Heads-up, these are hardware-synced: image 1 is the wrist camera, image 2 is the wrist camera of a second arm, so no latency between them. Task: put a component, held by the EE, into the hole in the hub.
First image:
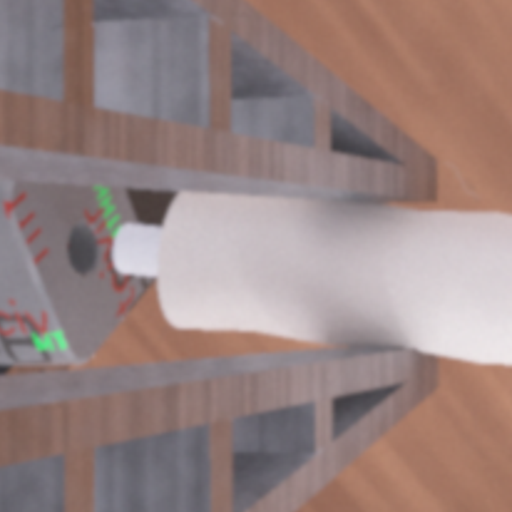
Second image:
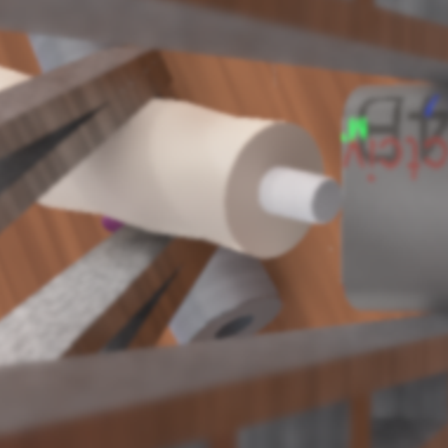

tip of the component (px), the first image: (124, 248)
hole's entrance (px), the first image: (84, 248)
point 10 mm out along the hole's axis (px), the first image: (181, 247)
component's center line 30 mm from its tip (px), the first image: (448, 283)
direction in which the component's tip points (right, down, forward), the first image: [-0.98, -0.10, 0.16]
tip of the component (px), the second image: (327, 201)
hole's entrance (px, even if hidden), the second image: (389, 189)
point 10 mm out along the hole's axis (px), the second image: (301, 189)
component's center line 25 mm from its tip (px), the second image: (132, 158)
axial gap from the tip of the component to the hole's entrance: 6 mm
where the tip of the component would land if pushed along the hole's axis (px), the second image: (376, 201)
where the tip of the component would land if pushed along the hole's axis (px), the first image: (70, 248)
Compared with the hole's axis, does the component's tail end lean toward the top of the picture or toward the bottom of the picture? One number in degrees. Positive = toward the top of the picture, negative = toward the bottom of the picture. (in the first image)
-6.6
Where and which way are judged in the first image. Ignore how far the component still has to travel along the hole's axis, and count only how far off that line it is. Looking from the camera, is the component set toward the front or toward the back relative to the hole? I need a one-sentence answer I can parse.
It is set toward the front.
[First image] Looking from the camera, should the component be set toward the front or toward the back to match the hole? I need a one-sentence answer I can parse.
It should be set toward the back.
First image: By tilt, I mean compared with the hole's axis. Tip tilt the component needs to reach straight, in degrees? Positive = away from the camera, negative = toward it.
+7.6°
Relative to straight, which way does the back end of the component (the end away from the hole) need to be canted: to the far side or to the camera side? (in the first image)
Camera side
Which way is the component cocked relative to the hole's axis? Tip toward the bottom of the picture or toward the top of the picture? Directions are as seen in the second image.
down
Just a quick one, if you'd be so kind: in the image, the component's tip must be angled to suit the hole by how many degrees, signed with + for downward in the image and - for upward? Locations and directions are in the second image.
-9.6°
